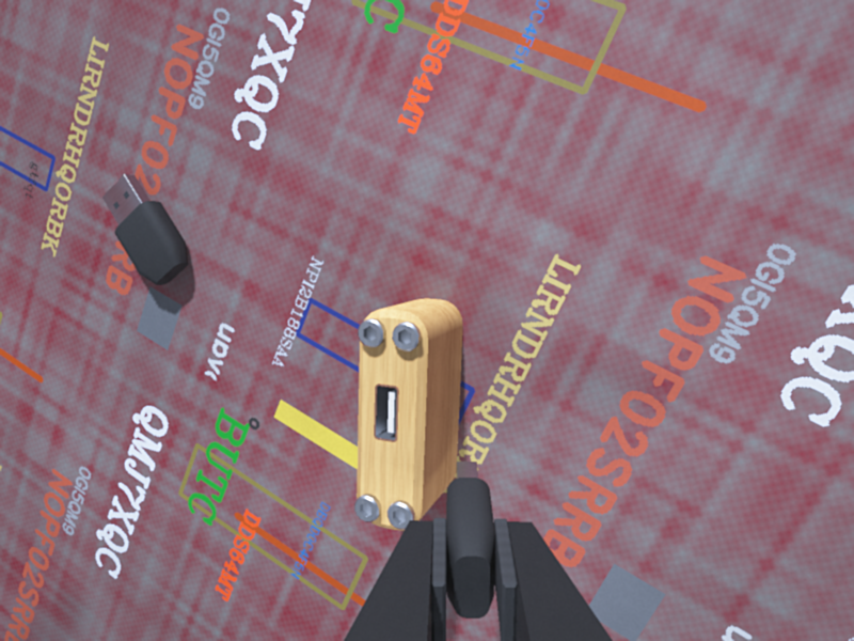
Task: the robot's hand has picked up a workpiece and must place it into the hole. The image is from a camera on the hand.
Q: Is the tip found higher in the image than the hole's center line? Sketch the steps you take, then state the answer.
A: Tip at (466, 485), hole at (386, 412)
Gap along the axis ≈ 3.3 mm
Pushed straight in, it lands at (470, 480)
Its miss has a component of 56.9 px down in the image
Scale that way ≈ 4.2 px/mm
Offset = 56.9 / 4.2 = 13.5 mm
=> No
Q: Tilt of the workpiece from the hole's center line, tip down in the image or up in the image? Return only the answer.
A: Up
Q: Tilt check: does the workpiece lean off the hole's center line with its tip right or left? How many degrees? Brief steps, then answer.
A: Tip at (466, 485)
30 mm back along its center line: (471, 573)
If it were straight, that would be at (417, 548)
The difference has a component of 51.3 px right
At about 5.52 px/mm, that's 51.3 / 5.52 = 9.3 mm
Its tail end leans asin(9.3 / 30) = 18° that way, so its tip points left
=> Left, 18°
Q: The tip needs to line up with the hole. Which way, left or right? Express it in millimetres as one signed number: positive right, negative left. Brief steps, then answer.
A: Tip at (466, 485), hole at (386, 412)
Gap along the axis ≈ 3.3 mm
Pushed straight in, it lands at (470, 480)
Its miss has a component of 85.2 px right
Scale that way ≈ 4.12 px/mm
Offset = 85.2 / 4.12 = 20.7 mm
=> -20.7
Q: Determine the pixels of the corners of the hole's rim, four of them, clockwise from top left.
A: (376, 385), (397, 387), (395, 440), (375, 437)
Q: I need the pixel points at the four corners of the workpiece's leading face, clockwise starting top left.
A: (456, 460), (477, 461), (476, 510), (456, 509)
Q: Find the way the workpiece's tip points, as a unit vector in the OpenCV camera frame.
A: [0.04, -0.26, 0.97]
